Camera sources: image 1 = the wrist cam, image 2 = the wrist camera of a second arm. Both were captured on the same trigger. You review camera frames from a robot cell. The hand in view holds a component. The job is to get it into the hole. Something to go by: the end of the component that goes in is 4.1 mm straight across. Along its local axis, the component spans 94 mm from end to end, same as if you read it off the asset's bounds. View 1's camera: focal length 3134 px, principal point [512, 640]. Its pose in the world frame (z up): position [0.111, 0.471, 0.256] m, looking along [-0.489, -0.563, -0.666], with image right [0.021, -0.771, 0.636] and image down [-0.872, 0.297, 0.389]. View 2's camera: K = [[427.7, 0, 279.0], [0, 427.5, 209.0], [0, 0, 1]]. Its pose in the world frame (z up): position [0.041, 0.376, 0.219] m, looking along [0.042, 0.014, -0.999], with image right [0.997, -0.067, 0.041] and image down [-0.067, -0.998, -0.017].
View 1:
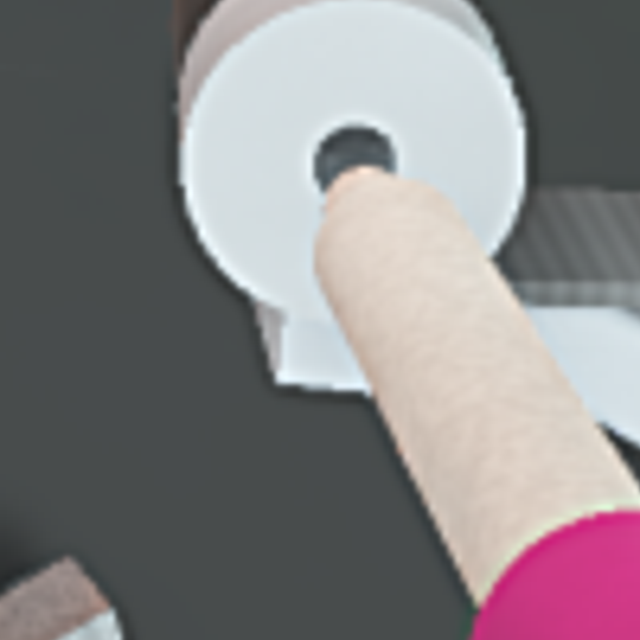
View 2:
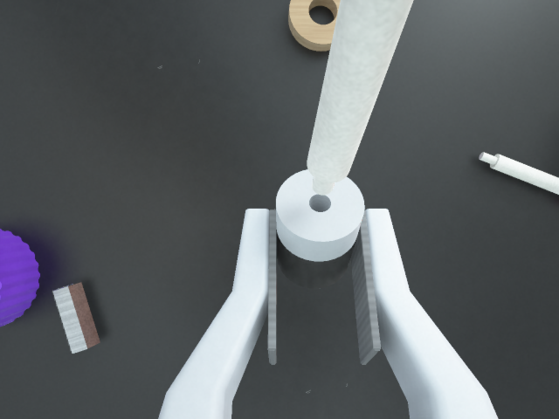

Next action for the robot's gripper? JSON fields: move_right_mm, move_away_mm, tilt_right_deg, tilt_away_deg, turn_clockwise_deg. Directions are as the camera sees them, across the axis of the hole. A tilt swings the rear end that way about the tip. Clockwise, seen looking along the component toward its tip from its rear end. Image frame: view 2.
{"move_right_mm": 0.0, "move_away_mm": 0.0, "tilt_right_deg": -4, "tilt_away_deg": 5, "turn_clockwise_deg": 0}
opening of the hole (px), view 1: [355, 165]
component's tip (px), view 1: [364, 205]
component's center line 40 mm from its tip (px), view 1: [545, 523]
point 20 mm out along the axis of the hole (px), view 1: [389, 319]
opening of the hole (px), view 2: [320, 202]
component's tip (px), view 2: [322, 186]
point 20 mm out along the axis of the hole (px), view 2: [329, 133]
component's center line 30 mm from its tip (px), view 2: [357, 66]
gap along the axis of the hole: 0.56 cm
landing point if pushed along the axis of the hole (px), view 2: [319, 202]
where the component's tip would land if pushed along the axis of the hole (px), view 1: [355, 165]
